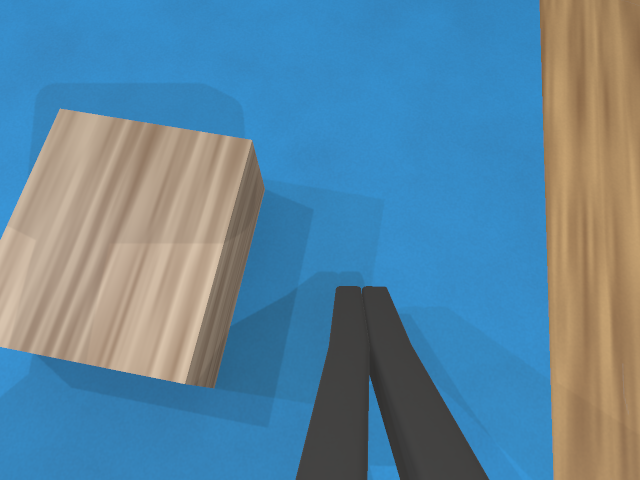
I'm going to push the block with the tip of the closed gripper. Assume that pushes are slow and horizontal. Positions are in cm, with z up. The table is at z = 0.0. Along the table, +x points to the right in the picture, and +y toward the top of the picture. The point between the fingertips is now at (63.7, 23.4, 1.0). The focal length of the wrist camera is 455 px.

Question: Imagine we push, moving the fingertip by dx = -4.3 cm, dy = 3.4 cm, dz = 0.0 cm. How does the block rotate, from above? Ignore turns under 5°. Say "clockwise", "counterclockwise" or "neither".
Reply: counterclockwise

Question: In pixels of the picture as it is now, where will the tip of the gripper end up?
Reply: (199, 179)

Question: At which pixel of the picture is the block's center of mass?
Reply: (138, 250)

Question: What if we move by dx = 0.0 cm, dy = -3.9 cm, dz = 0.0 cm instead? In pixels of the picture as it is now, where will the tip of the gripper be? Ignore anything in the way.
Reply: (366, 478)

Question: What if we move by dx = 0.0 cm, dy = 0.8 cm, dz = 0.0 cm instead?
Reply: (360, 272)
